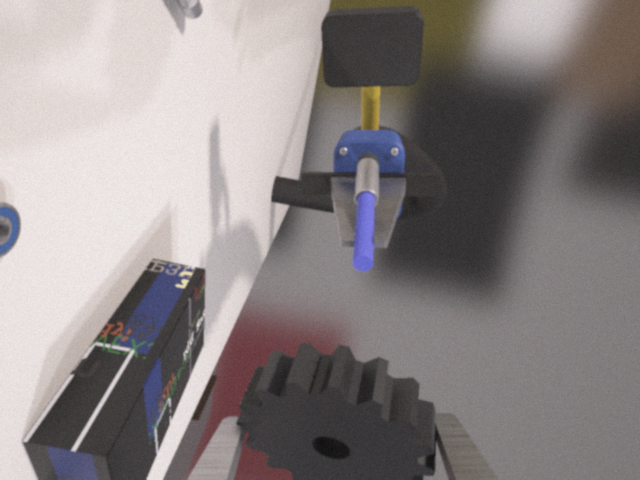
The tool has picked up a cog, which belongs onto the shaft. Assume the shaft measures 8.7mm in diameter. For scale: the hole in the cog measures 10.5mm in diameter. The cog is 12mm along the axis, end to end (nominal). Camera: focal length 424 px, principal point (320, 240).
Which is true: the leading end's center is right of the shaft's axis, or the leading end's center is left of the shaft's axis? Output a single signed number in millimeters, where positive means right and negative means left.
-4.3
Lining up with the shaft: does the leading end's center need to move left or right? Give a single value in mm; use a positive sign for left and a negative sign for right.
-4.3
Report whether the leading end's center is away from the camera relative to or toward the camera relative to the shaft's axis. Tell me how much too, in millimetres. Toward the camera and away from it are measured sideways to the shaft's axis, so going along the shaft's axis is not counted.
toward, 4.9 mm
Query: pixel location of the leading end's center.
(340, 407)
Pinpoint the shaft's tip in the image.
(362, 263)
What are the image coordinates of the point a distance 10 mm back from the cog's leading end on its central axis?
(332, 440)
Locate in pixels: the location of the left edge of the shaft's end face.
(352, 262)
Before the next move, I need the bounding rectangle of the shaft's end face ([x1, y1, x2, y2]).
[352, 255, 372, 271]
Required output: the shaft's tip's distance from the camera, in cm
18.4 cm
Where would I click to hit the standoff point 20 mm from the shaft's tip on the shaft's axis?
(361, 295)
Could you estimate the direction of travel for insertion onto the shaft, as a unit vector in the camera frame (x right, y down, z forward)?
[0.11, -0.58, 0.81]
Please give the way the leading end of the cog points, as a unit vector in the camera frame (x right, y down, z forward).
[0.24, -0.57, 0.78]
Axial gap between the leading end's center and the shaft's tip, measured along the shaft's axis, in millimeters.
72.8 mm
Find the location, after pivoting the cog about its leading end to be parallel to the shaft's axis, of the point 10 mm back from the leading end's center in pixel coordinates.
(337, 440)
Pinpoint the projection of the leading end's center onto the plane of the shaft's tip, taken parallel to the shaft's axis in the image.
(353, 253)
